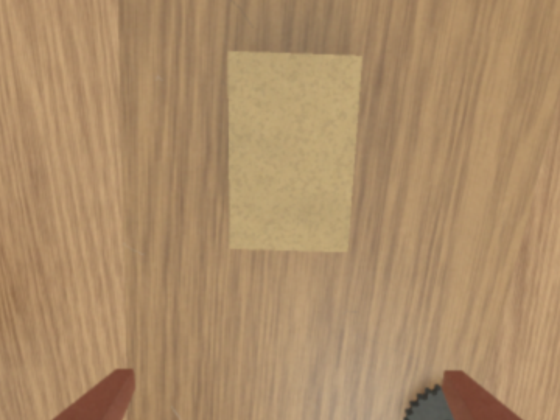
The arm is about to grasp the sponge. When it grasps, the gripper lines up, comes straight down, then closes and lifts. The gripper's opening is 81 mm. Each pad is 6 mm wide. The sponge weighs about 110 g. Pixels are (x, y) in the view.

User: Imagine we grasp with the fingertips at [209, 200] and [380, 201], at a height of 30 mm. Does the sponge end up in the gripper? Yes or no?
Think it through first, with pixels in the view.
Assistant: Way in: clear.
Between the pads: nothing. They close 5 mm short of it.
Answer: No
